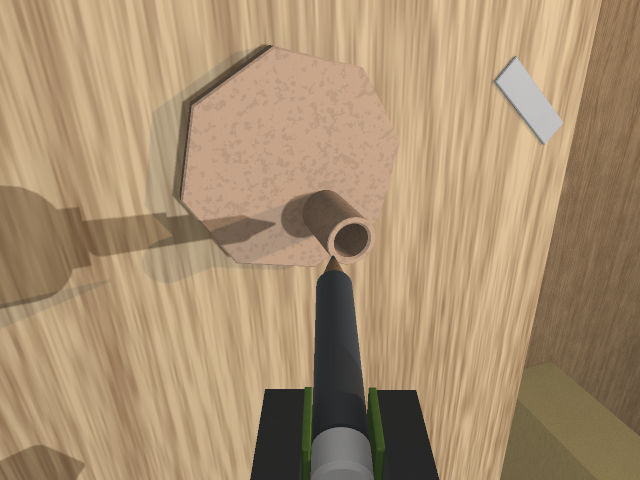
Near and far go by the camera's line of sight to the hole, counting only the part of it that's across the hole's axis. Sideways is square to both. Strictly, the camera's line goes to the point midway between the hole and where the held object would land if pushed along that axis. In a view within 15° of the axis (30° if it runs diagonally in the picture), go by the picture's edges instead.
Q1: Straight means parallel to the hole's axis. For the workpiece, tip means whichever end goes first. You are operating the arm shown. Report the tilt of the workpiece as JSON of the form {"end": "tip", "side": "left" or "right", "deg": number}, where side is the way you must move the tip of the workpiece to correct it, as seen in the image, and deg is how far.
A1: {"end": "tip", "side": "left", "deg": 14.6}
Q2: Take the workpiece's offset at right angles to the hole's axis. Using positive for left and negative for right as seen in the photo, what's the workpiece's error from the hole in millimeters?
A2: +9.7 mm
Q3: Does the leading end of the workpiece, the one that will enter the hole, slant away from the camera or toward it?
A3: away
